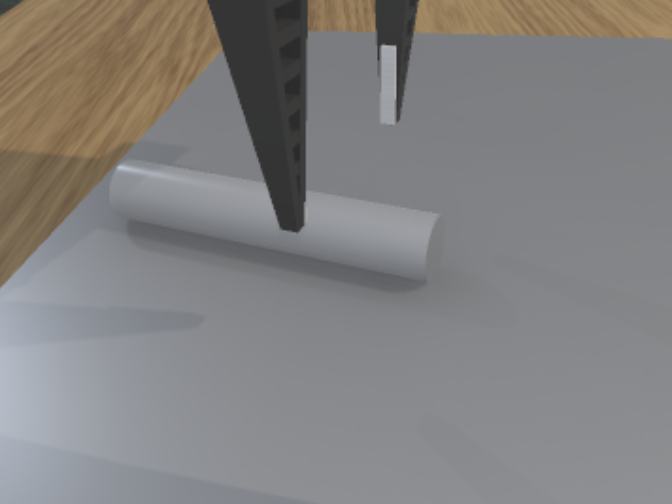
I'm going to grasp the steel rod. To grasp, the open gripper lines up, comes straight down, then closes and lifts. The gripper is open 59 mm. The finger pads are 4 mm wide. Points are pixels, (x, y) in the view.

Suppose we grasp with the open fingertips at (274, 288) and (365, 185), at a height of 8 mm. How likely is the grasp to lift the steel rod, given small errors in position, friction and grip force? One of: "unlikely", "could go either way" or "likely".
likely
